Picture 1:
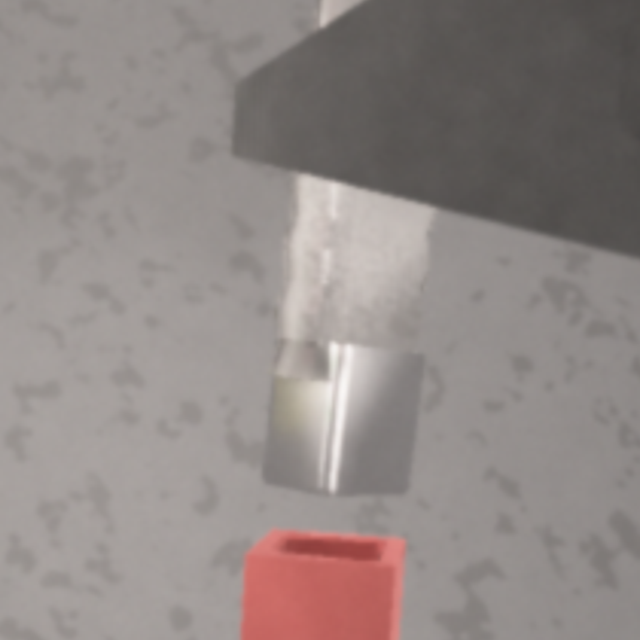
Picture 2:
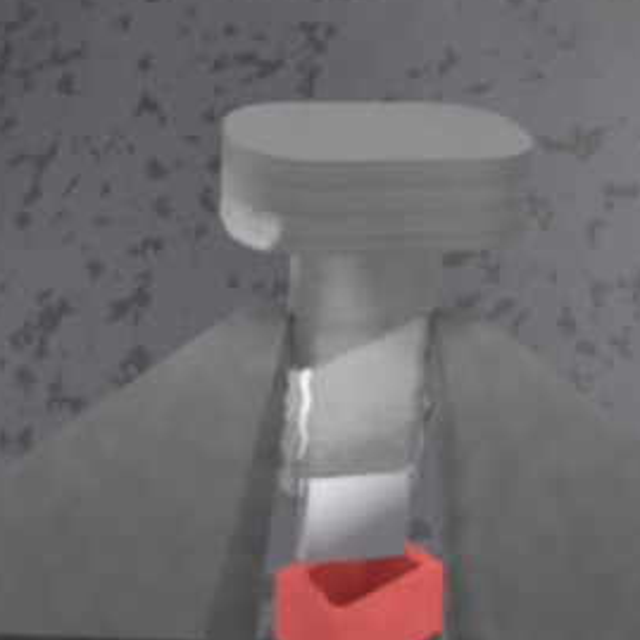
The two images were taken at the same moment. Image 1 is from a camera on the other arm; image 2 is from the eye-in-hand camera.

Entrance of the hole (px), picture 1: (330, 546)
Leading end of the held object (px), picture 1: (331, 488)
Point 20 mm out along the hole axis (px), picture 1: (345, 308)
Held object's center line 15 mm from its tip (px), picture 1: (352, 306)
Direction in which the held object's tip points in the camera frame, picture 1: [-0.11, 0.98, 0.15]
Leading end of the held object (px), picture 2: (345, 540)
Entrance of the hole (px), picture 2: (359, 568)
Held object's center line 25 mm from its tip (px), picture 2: (360, 357)
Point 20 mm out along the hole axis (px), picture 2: (364, 426)
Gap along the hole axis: 5.1 mm
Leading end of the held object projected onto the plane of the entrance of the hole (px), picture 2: (344, 576)
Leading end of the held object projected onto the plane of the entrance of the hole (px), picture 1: (327, 550)
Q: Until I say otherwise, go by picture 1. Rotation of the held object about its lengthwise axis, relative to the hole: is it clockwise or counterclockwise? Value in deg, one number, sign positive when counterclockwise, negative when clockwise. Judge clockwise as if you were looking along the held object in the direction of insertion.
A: -27.2
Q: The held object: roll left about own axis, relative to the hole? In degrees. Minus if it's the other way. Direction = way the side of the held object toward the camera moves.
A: 27.2
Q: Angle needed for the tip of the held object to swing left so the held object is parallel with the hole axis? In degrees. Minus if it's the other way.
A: -3.0
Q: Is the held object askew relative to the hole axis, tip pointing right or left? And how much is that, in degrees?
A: 3.0° left
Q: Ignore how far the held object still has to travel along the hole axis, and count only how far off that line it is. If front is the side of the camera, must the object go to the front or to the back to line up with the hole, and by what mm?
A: To the back, 2.4 mm.
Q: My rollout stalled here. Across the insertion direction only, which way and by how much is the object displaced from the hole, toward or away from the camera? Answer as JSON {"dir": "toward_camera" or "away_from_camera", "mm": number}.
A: {"dir": "toward_camera", "mm": 2.4}
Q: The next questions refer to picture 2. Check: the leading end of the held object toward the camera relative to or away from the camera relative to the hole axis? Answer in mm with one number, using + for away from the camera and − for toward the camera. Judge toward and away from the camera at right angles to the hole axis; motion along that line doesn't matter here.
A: -1.6
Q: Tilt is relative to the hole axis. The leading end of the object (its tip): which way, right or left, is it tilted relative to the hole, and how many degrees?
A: Left, 2.5°
